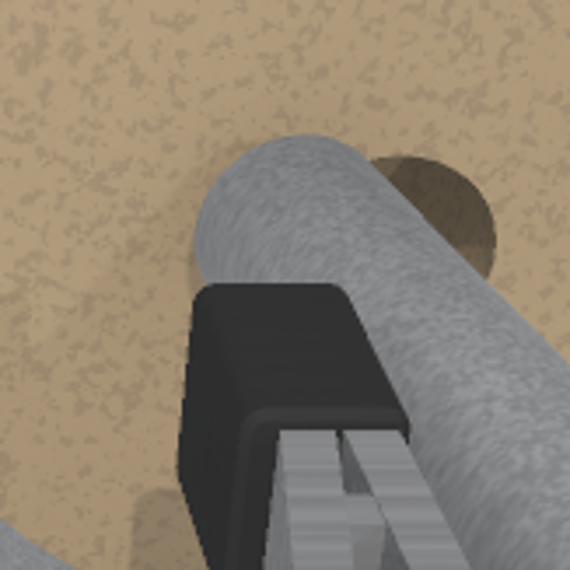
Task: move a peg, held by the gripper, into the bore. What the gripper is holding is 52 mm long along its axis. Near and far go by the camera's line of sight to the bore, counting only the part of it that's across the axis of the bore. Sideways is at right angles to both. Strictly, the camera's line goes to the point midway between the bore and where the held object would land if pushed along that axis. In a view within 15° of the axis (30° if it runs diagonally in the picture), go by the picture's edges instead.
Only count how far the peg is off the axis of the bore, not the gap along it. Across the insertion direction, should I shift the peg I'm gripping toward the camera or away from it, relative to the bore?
I should shift it away from the camera.

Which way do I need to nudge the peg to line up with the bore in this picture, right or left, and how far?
Right, 4.7 mm

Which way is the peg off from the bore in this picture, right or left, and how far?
Left, 4.7 mm

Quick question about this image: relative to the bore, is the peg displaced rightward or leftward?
It's displaced leftward.

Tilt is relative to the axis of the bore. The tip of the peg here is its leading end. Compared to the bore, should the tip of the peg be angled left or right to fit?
Right.
